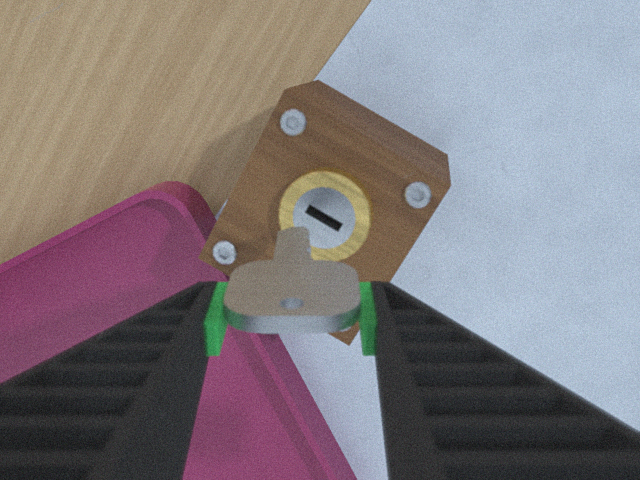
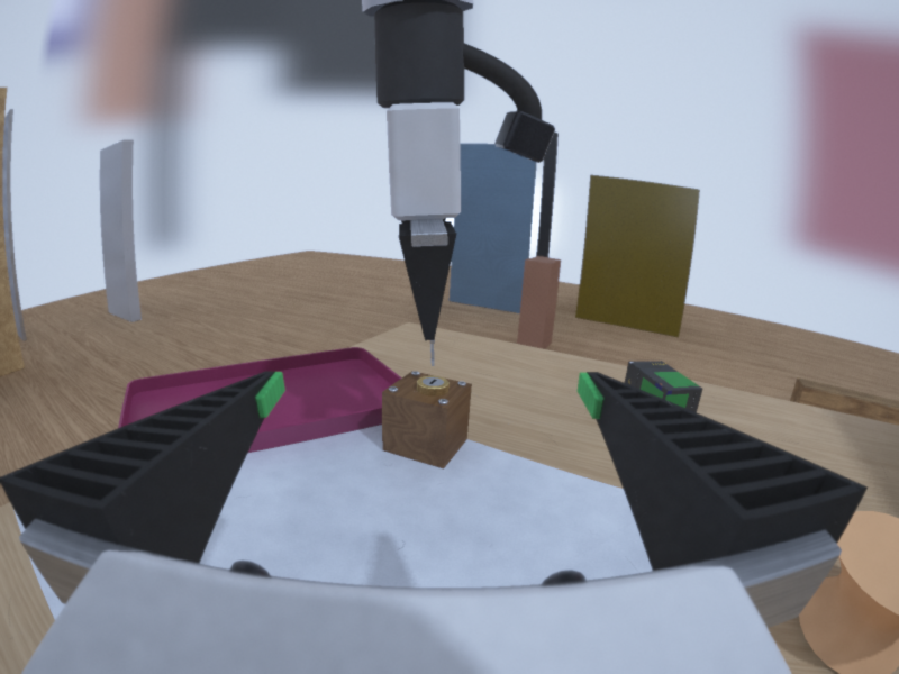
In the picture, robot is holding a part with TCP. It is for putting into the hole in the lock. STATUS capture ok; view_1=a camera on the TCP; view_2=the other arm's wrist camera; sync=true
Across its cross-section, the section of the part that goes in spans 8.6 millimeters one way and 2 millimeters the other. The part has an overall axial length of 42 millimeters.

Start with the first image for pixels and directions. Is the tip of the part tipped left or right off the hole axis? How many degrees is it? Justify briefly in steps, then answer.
Tip at (298, 230)
30 mm back along its center line: (293, 290)
If it were straight, that would be at (265, 276)
The difference has a component of 27.6 px right
At about 5.63 px/mm, that's 27.6 / 5.63 = 4.9 mm
Its tail end leans asin(4.9 / 30) = 9° that way, so its tip points left
Answer: left, 9°
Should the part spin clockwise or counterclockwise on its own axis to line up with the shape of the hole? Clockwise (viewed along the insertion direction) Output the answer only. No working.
clockwise
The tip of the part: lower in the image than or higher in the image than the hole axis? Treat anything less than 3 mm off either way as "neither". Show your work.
Tip at (298, 230), hole at (323, 218)
Gap along the axis ≈ 10.7 mm
Pushed straight in, it lands at (307, 218)
Its miss has a component of 1.2 px down in the image
Scale that way ≈ 4.2 px/mm
Offset = 1.2 / 4.2 = 0.3 mm
Answer: neither
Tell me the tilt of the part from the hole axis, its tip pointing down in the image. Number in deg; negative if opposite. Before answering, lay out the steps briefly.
Tip at (298, 230)
30 mm back along its center line: (293, 290)
If it were straight, that would be at (265, 276)
The difference has a component of 14.0 px down in the image
At about 5.43 px/mm, that's 14.0 / 5.43 = 2.6 mm
Its tail end leans asin(2.6 / 30) = 5° that way, so its tip points up in the image
Answer: -5
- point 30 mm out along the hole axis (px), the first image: (298, 257)
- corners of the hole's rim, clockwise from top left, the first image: (309, 204), (343, 223), (338, 232), (304, 212)
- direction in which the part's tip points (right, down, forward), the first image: [0.00, -0.36, 0.93]
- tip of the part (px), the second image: (432, 365)
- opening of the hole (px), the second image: (433, 381)
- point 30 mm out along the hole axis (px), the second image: (435, 339)
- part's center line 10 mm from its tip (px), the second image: (432, 352)
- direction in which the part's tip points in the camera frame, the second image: [0.02, 0.88, 0.48]
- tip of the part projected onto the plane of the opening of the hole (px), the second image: (432, 379)
